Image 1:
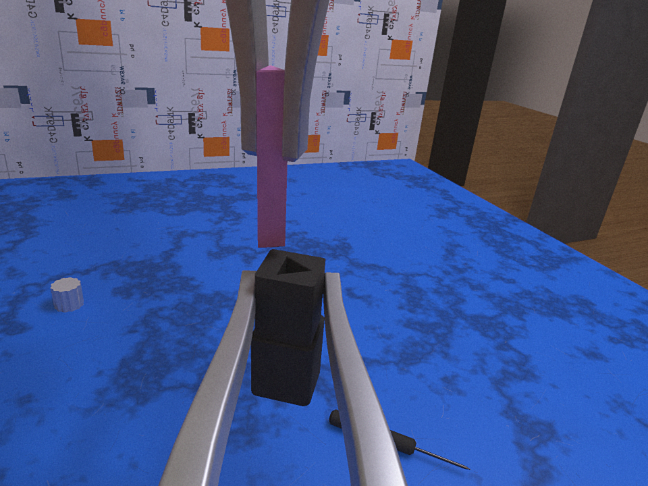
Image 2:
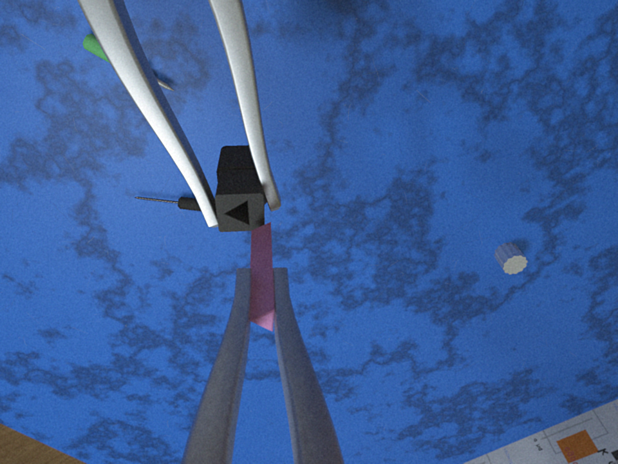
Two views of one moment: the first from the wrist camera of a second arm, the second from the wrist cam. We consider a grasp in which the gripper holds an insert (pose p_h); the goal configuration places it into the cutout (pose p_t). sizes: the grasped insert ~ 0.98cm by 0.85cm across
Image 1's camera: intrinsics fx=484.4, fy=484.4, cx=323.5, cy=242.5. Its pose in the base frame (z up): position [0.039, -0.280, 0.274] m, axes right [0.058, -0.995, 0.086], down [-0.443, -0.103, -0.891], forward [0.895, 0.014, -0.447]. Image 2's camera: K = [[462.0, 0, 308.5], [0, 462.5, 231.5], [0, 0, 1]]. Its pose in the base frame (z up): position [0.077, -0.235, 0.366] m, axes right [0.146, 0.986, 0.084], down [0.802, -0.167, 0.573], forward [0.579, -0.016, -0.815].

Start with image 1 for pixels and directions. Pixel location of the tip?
[270, 243]
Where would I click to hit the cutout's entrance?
[291, 266]
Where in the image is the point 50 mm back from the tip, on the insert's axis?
[271, 105]
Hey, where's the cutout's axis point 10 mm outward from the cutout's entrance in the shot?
[292, 242]
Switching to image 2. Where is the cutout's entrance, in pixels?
[240, 213]
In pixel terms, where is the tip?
[264, 230]
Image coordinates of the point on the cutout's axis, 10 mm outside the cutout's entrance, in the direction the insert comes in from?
[239, 224]
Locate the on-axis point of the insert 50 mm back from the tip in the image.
[264, 300]
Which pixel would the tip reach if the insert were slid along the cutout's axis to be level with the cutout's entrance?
[263, 227]
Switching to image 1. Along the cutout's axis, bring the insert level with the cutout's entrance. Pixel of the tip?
[270, 251]
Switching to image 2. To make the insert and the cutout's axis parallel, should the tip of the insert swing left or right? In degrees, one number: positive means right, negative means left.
0.0
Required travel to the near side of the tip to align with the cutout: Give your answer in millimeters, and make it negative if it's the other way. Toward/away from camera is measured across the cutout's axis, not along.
6.8
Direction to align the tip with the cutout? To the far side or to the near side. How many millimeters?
Near side, 6.8 mm
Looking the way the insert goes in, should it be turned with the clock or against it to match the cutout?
Against it
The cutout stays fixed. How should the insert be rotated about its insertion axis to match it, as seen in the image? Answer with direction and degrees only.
counterclockwise 5.5 degrees
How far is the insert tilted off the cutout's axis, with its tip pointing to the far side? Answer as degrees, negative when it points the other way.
1.0
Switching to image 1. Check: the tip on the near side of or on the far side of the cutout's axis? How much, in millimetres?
Far side, 10.2 mm
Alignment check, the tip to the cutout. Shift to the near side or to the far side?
Near side
